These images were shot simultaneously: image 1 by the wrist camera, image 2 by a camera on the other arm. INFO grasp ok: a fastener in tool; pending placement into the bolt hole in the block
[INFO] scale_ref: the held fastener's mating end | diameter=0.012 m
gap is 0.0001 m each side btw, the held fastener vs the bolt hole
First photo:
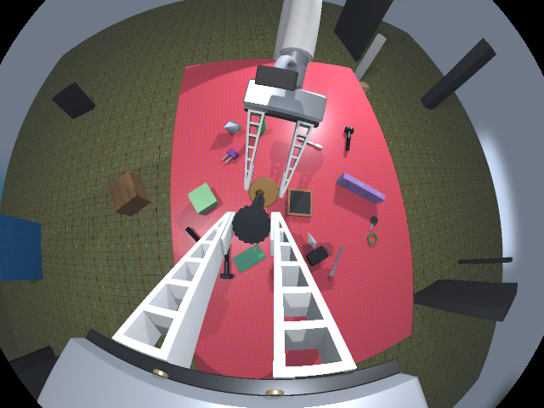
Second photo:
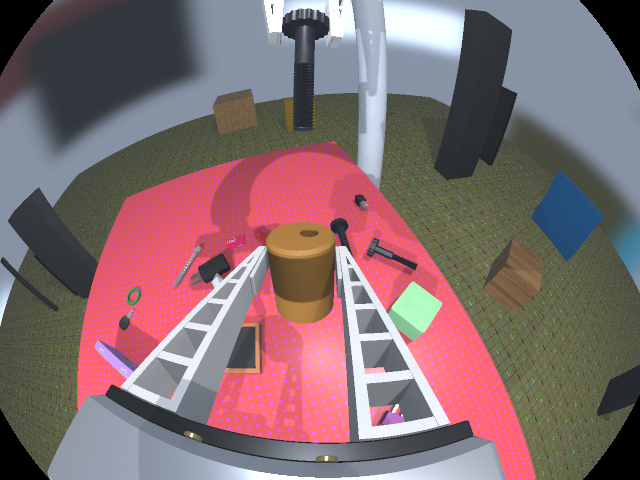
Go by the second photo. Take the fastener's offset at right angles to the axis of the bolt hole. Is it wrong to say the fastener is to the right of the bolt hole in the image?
Yes
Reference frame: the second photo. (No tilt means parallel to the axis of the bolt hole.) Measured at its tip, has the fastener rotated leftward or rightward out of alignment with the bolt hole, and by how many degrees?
Leftward, 2.2°
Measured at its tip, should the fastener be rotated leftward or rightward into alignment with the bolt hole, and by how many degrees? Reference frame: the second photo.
Rightward, 2.2°
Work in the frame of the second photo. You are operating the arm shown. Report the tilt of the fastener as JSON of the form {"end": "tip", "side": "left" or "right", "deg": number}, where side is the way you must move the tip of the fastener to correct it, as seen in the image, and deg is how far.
{"end": "tip", "side": "right", "deg": 2.2}
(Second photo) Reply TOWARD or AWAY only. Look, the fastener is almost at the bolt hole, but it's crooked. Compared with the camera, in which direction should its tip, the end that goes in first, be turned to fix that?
AWAY
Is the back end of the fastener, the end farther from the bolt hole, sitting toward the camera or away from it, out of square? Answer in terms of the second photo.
Away from it
